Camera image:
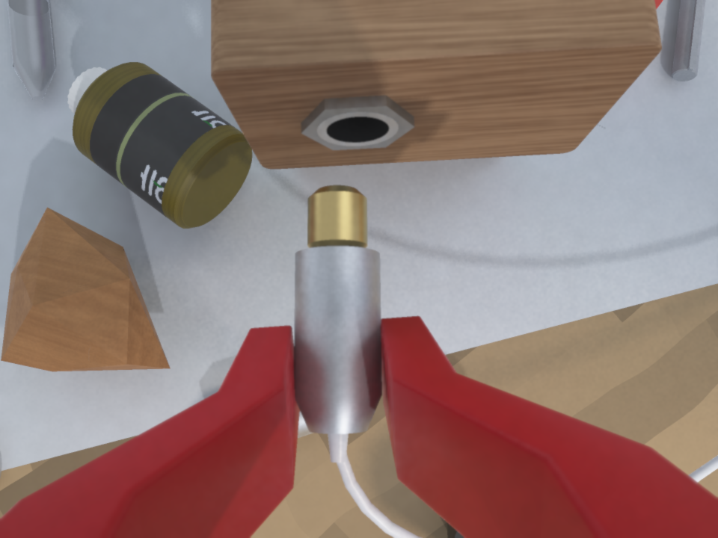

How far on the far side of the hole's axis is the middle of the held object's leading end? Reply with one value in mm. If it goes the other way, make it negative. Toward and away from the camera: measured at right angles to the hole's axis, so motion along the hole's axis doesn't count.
6.6
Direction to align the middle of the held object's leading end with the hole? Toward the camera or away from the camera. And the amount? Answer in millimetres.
6.6 mm toward
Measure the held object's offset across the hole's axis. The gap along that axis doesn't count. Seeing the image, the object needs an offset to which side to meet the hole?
The right
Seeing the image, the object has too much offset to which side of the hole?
The left
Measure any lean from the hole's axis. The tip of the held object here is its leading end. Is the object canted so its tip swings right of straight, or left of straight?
Right
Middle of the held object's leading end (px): x=337, y=191
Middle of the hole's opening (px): x=357, y=130
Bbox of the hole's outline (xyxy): [326, 116, 388, 142]
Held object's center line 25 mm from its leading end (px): x=337, y=306
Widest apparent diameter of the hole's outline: 63 px
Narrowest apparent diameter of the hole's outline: 26 px
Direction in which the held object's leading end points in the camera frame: [-0.01, -0.99, 0.17]
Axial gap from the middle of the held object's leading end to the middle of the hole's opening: 11.0 mm
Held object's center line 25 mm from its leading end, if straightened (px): x=342, y=306
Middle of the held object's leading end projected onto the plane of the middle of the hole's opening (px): x=335, y=143
